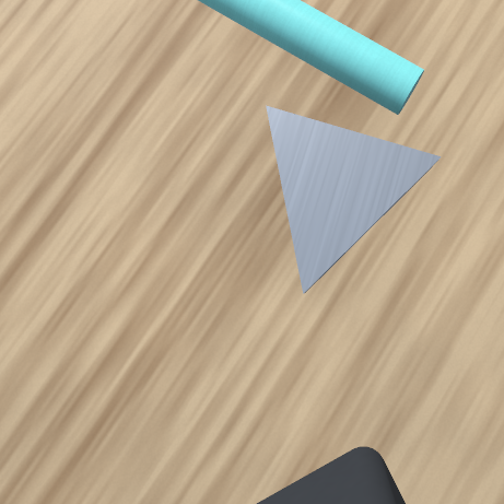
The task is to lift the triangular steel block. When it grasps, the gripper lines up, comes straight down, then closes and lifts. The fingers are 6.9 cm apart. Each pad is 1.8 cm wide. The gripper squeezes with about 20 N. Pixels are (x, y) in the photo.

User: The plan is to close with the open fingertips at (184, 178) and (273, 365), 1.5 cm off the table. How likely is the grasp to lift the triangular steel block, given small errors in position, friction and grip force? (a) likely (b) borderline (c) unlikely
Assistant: c
